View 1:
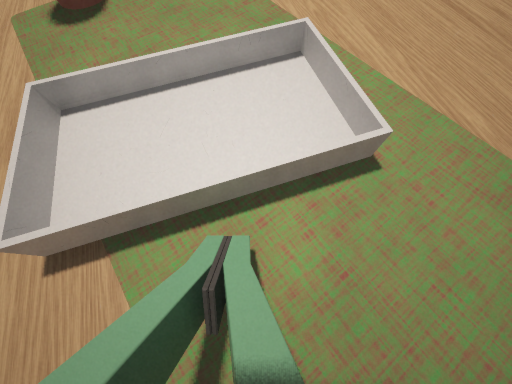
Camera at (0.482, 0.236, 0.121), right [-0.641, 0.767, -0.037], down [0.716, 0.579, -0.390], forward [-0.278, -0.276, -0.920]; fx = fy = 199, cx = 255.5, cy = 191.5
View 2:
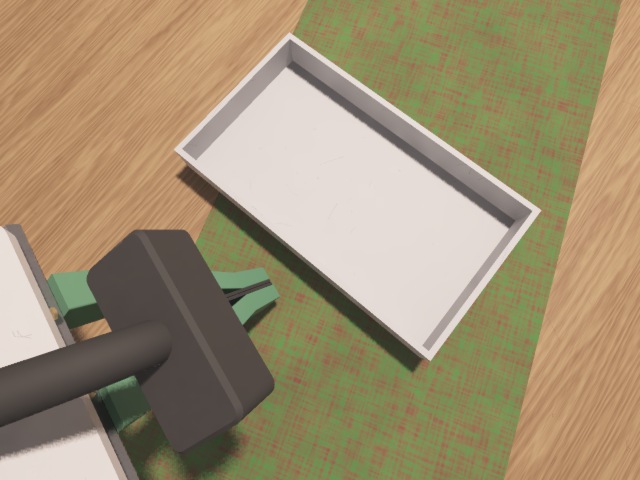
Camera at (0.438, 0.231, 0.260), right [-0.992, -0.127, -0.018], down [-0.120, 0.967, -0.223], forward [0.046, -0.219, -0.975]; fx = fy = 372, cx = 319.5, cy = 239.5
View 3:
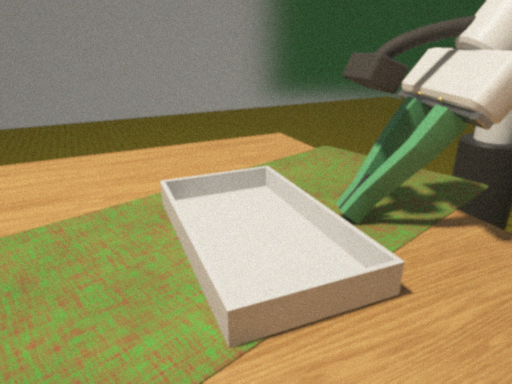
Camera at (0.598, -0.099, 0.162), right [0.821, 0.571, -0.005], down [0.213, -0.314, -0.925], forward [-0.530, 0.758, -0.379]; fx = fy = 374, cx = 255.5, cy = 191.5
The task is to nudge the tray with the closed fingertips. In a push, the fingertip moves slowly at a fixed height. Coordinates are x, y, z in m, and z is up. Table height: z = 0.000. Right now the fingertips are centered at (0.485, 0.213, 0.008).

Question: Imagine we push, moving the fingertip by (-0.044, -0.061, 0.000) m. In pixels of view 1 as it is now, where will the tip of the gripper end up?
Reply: (207, 143)

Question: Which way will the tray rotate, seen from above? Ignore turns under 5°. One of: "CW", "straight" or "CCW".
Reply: straight
